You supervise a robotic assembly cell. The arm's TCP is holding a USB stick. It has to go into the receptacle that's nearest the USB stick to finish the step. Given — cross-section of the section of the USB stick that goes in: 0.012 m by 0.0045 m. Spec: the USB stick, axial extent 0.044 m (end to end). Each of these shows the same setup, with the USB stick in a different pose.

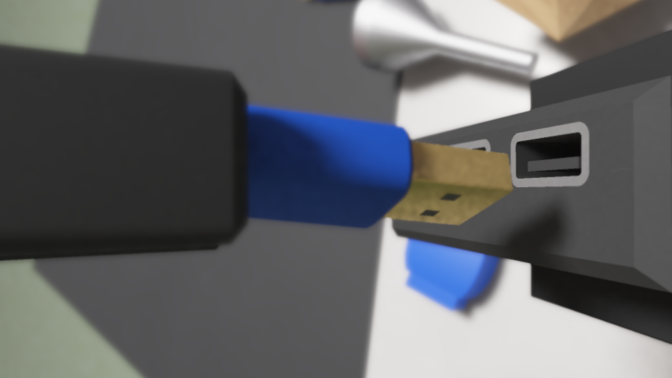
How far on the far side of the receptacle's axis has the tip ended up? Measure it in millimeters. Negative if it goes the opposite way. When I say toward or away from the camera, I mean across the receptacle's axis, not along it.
-2.4

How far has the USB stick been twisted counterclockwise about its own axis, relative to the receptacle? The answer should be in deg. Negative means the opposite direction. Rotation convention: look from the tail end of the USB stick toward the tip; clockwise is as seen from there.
21.2

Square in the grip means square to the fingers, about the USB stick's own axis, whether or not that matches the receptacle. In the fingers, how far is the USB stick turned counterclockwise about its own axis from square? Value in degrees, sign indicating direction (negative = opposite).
14.1
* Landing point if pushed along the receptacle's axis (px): (557, 192)

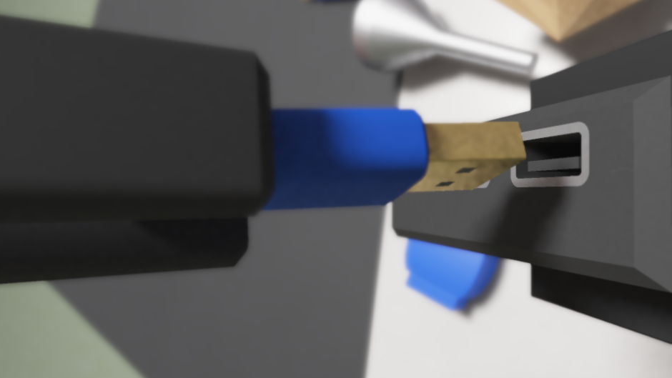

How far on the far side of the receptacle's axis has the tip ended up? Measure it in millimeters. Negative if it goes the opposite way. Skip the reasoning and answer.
-1.4

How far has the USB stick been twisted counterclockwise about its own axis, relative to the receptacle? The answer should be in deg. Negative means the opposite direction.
15.7

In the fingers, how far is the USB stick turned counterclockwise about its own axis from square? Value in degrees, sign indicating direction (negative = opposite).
-3.7
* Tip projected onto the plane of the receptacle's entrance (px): (553, 159)

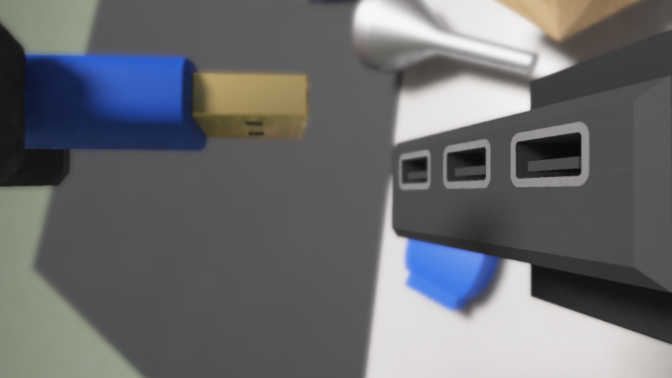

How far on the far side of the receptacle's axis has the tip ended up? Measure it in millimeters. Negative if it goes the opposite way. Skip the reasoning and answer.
1.5

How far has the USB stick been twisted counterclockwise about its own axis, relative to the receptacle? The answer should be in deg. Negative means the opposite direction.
5.4
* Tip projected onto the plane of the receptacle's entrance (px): (541, 120)

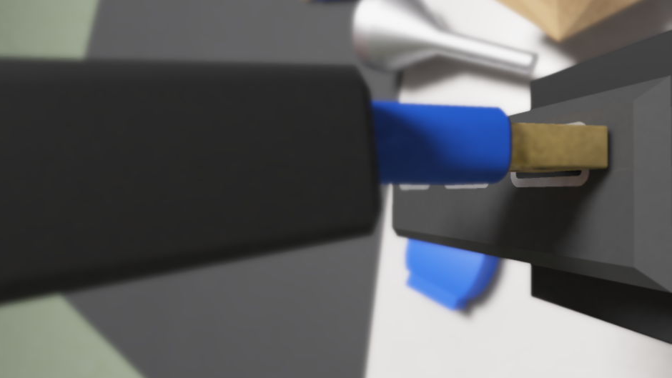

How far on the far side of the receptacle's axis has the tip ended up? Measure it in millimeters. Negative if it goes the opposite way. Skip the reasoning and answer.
-5.0

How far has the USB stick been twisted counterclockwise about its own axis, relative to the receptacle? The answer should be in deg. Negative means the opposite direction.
0.0

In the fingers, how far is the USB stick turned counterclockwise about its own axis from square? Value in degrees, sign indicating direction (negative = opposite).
-0.3
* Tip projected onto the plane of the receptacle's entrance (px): (574, 151)

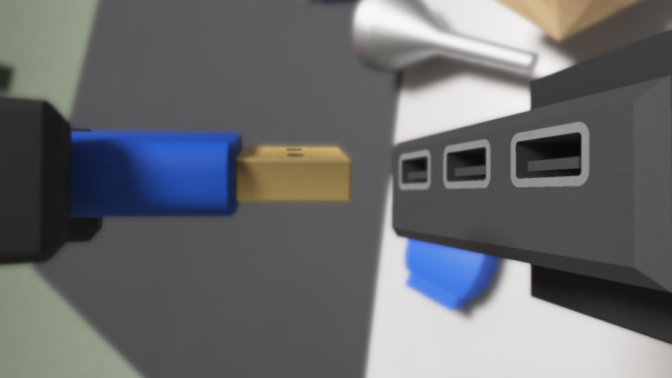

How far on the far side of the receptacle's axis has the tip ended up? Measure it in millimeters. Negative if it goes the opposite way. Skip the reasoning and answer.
-0.1

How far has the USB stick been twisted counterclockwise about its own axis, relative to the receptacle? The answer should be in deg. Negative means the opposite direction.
-11.0

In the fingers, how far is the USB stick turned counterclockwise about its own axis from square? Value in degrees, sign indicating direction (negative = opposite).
-11.0
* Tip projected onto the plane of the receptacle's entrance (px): (546, 175)

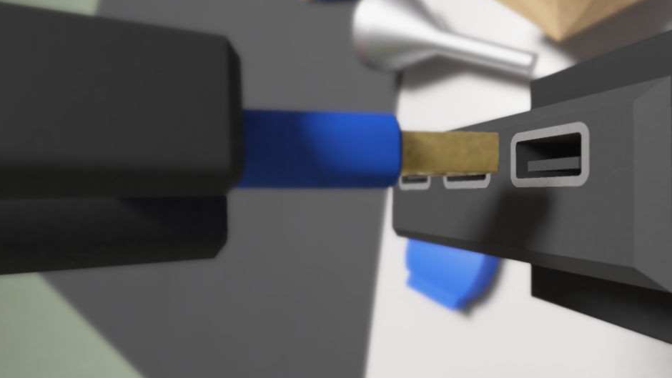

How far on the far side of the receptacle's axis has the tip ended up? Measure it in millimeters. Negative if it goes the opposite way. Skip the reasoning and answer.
0.0

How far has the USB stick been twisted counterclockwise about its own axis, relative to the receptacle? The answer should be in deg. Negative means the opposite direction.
0.0

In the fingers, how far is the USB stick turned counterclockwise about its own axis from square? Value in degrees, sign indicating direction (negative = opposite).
-22.1
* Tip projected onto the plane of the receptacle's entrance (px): (545, 158)

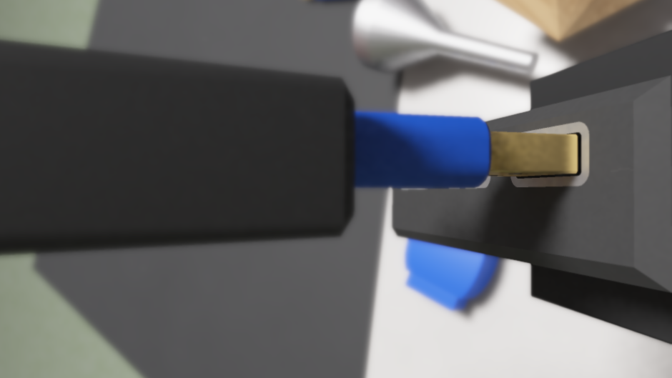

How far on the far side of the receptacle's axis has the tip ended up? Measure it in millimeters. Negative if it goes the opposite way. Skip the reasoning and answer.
0.0

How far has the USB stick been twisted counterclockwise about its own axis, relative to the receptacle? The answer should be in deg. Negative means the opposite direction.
0.0

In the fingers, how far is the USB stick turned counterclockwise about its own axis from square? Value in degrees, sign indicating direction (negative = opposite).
0.0
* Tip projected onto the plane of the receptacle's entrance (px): (545, 157)

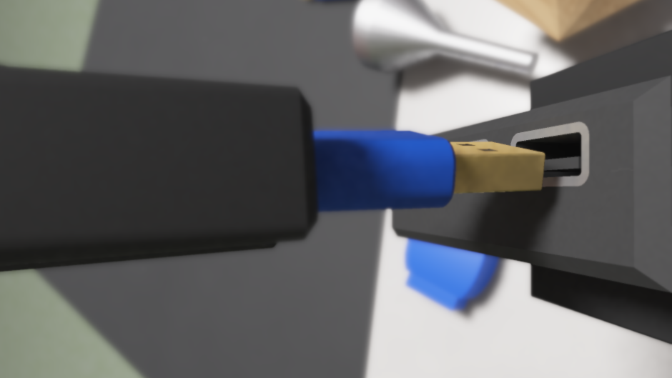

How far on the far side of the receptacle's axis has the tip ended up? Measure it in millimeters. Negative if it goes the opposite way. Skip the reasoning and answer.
1.8

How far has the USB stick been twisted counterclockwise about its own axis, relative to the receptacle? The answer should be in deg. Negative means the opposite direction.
-11.9

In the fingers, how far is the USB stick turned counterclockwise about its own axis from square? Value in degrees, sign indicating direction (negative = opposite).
-19.6
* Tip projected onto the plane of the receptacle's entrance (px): (536, 164)
